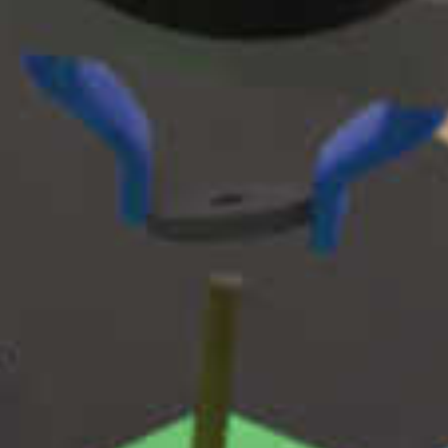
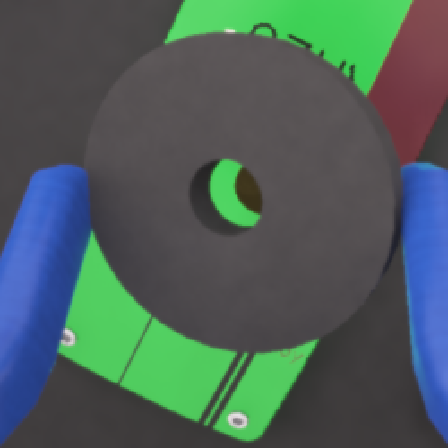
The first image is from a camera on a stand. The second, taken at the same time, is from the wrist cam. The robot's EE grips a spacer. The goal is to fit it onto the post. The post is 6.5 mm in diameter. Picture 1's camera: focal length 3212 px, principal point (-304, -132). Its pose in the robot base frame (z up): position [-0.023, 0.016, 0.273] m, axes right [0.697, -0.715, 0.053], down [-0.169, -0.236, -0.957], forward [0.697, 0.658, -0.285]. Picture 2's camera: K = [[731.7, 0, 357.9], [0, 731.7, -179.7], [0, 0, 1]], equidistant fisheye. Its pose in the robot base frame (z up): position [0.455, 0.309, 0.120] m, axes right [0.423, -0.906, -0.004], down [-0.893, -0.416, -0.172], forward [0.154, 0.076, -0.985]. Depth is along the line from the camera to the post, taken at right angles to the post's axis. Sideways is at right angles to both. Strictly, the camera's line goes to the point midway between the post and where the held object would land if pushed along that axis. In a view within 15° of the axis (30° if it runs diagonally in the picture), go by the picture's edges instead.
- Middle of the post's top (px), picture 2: (264, 187)
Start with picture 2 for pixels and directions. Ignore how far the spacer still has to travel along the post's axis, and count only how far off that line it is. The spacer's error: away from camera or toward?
Toward the camera.
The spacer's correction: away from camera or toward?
Away from the camera.
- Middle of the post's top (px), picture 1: (226, 279)
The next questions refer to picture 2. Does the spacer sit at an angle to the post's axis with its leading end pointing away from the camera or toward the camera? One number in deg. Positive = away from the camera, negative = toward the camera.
2.0
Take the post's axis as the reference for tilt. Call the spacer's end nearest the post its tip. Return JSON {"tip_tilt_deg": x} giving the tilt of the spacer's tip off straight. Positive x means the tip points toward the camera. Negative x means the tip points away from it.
{"tip_tilt_deg": -2.0}
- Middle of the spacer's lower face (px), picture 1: (232, 223)
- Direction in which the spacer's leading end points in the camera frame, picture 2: [0.25, 0.30, 0.92]
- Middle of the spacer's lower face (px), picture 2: (244, 190)
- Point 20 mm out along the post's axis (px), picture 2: (232, 264)
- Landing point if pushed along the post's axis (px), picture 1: (226, 273)
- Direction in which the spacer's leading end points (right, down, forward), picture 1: [0.13, 0.99, 0.07]
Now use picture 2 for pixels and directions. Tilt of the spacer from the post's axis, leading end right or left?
Right
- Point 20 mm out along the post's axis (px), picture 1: (238, 175)
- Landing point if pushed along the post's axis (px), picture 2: (258, 161)
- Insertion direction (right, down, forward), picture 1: [-0.05, 0.96, 0.29]
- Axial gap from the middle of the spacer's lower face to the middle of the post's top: 9.6 mm
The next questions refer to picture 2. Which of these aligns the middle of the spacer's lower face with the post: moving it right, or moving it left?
Right
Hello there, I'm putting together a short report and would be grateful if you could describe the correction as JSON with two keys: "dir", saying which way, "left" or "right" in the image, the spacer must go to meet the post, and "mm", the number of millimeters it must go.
{"dir": "right", "mm": 1.7}
